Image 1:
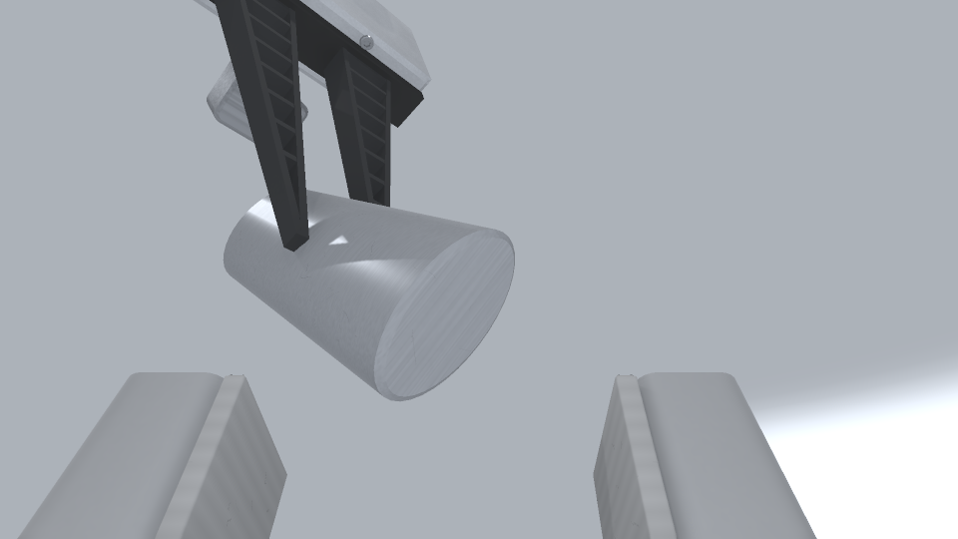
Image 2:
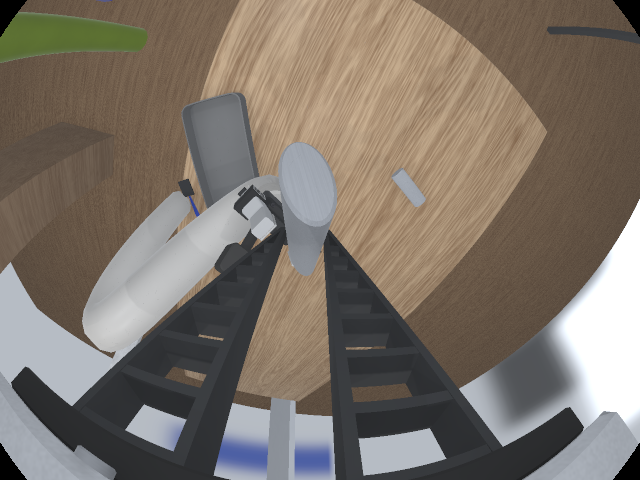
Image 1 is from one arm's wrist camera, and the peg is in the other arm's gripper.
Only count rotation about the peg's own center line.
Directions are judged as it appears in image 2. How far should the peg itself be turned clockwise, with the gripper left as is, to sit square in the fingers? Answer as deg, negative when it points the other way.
17.3

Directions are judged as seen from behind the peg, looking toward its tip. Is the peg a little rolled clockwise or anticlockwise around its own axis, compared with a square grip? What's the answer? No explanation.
Anticlockwise

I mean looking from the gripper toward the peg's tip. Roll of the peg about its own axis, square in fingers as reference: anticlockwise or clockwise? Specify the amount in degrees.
Anticlockwise, 17.3°

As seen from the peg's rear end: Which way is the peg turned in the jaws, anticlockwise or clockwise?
Anticlockwise

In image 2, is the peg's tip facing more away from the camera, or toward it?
Away
